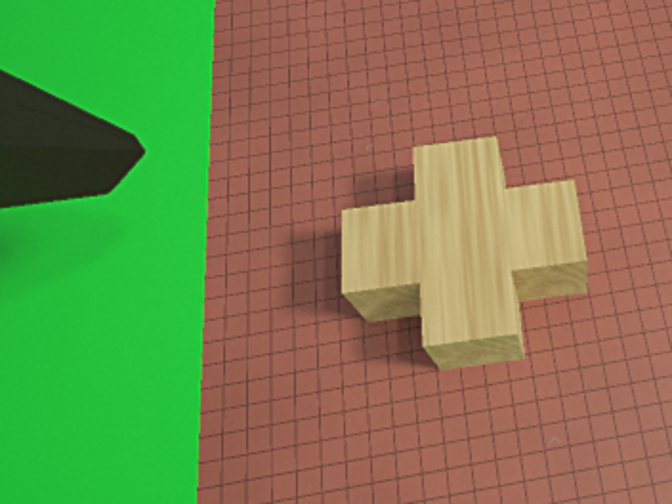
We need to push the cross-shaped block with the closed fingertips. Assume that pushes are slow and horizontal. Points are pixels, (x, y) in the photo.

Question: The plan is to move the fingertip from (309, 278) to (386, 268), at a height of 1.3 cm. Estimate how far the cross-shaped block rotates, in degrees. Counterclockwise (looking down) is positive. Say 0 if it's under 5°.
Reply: 0
